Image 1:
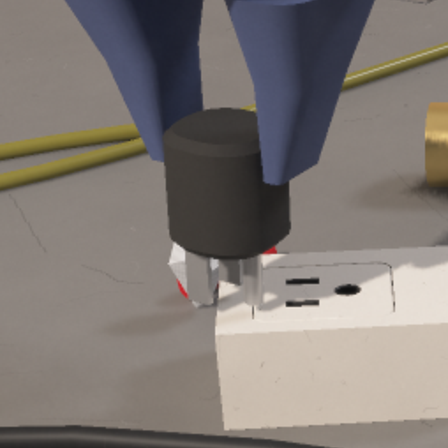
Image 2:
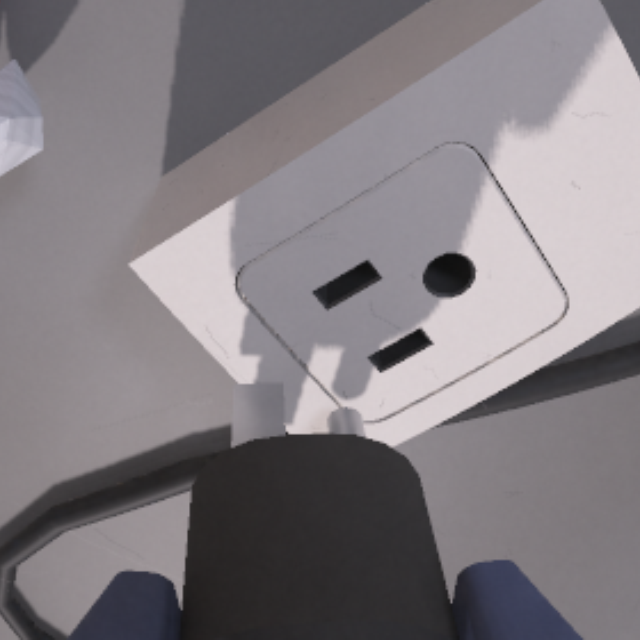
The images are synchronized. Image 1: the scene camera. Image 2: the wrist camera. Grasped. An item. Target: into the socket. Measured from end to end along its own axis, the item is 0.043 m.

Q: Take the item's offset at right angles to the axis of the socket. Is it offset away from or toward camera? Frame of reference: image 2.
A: Away

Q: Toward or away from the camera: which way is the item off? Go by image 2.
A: Away from the camera

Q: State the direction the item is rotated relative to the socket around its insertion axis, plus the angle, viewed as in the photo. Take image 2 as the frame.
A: clockwise, 33°

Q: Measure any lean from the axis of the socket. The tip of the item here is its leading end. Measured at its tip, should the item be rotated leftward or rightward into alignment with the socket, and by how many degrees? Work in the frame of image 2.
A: Rightward, 2°

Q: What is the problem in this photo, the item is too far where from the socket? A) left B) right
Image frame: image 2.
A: A

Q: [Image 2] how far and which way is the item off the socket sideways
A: 16 mm left

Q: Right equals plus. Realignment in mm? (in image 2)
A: 16 mm
